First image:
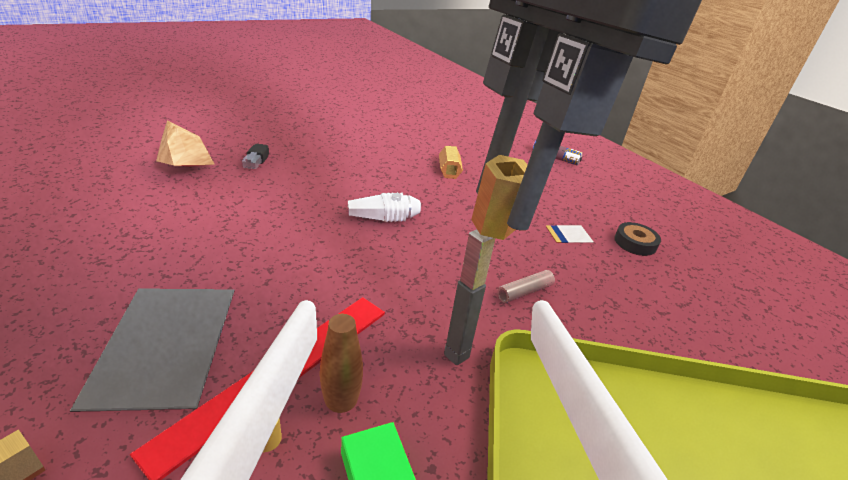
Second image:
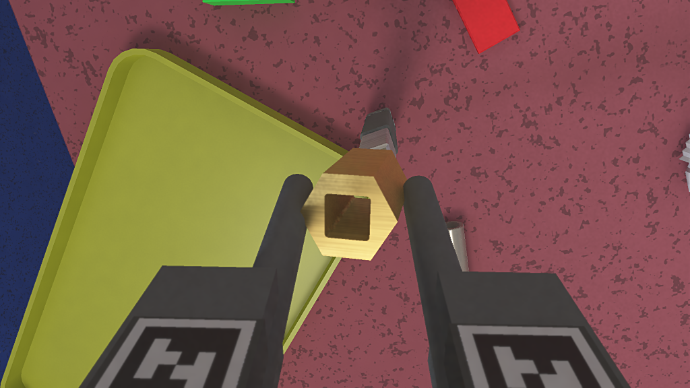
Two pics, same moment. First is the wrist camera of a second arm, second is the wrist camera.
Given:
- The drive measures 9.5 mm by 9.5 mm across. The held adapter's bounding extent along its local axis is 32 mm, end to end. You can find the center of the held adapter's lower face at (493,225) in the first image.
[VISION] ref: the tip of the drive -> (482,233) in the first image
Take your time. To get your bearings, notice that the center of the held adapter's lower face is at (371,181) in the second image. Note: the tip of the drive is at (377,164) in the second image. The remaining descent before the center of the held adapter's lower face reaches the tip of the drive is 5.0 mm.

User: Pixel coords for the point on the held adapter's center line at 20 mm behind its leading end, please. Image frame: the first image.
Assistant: (503,190)
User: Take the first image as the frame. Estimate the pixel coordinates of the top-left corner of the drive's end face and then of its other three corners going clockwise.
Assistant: (470,231), (482,226), (494,234), (483,239)
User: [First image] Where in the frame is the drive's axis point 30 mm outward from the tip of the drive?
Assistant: (494,176)
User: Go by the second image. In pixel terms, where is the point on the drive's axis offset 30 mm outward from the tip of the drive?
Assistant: (374,195)
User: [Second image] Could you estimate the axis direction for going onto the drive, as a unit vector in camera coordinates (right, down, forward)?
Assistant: [0.08, -0.30, 0.95]
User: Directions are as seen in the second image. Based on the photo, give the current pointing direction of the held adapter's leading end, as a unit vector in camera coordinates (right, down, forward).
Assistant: [0.21, -0.27, 0.94]
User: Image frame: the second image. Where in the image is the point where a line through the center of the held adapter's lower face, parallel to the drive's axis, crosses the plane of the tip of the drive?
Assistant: (371,177)
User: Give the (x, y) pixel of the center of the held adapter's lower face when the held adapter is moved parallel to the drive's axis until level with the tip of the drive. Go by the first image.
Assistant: (491,233)
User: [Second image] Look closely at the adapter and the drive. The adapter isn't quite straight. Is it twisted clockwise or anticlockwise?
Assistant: clockwise
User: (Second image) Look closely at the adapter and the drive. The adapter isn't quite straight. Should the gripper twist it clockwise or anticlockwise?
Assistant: anticlockwise
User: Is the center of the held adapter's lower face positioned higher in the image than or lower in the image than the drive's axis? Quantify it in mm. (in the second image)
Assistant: lower, 3.8 mm
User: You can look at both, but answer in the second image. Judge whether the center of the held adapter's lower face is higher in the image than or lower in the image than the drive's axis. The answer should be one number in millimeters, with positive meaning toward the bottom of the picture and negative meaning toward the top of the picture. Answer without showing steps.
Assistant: +3.8
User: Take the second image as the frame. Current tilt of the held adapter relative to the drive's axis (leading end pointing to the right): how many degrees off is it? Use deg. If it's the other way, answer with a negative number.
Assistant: +7.4
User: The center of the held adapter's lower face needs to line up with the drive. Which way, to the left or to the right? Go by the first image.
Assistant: left
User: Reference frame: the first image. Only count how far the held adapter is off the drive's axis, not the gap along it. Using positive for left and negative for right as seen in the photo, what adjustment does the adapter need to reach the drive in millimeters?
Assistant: +4.0 mm
